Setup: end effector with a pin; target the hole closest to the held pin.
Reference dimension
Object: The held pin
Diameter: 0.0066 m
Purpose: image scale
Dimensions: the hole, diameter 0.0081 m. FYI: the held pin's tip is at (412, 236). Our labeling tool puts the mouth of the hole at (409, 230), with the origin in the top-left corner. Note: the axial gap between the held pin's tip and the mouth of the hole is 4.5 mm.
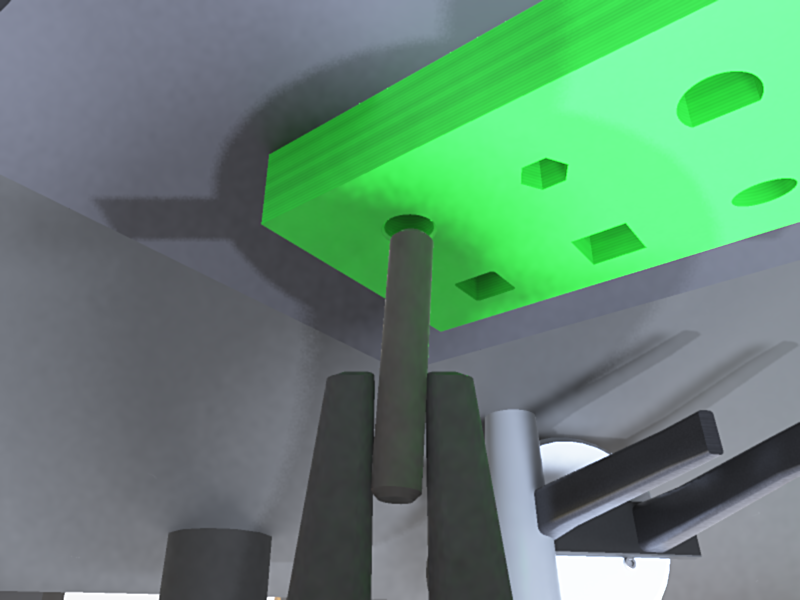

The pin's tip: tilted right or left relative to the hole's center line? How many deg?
right, 3°

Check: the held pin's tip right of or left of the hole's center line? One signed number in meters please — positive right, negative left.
0.0005

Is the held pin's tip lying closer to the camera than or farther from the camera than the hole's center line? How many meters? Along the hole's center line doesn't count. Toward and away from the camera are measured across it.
closer, 0.0050 m
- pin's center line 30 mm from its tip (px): (400, 427)
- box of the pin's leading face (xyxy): [397, 228, 426, 244]
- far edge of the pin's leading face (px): (412, 244)
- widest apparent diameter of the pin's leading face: 30 px
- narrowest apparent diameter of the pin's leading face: 16 px
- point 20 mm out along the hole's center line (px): (409, 343)
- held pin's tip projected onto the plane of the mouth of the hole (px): (411, 212)
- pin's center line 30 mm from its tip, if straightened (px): (413, 428)
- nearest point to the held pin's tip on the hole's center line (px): (409, 254)
